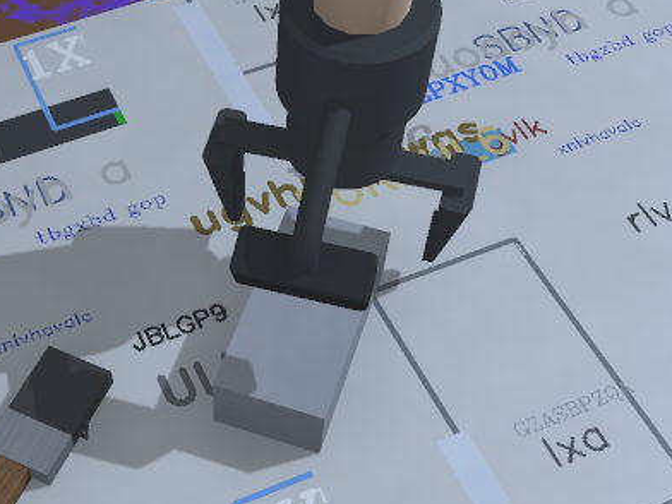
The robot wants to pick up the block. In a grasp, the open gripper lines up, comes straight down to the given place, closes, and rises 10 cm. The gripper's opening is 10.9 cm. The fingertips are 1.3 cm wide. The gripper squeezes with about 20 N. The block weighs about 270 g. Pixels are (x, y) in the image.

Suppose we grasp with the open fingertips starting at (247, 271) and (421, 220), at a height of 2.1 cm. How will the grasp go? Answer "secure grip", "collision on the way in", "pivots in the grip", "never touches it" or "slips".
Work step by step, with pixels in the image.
Way in: clear.
The fingers overlap it by 1.7 cm from their tips.
They meet a corner or a slope.
That's too steep for friction to hold.
Answer: slips
